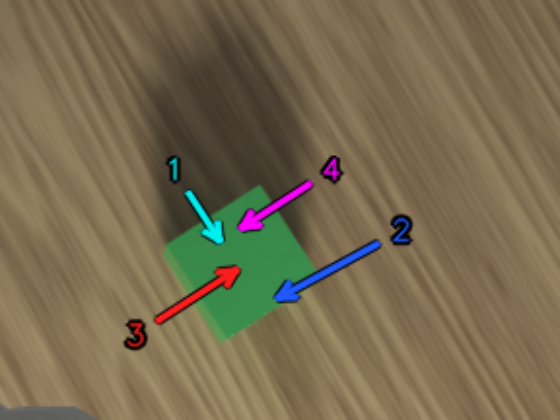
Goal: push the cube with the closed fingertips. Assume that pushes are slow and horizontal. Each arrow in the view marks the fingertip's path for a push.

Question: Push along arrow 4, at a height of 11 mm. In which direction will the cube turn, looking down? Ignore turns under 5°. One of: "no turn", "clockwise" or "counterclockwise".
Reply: counterclockwise
